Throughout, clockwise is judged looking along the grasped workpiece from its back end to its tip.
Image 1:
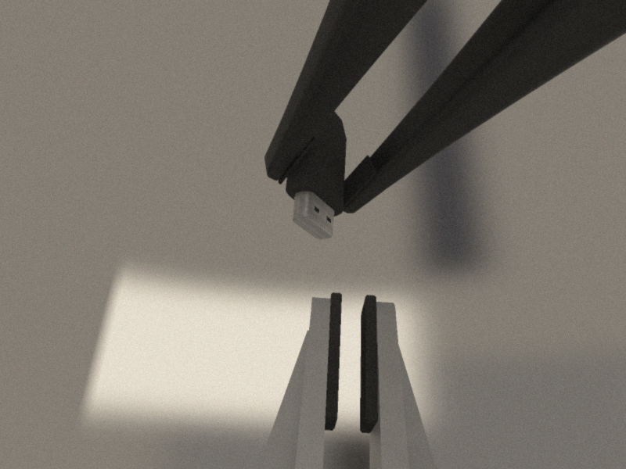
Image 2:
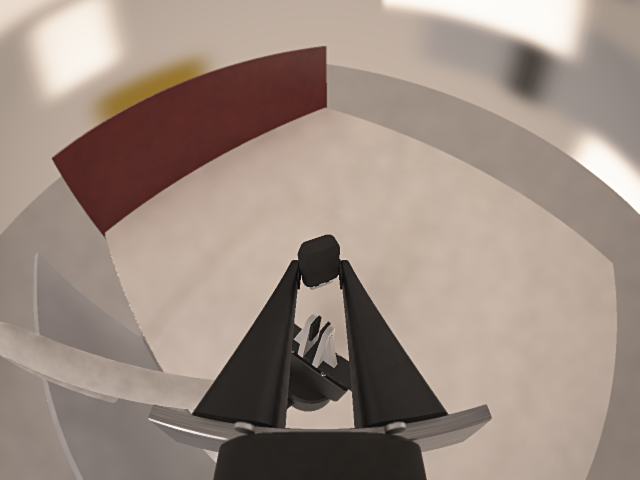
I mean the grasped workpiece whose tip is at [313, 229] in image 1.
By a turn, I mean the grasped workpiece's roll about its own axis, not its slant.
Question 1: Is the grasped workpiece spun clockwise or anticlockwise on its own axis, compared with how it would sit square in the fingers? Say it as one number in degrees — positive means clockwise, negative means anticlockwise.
-21.6
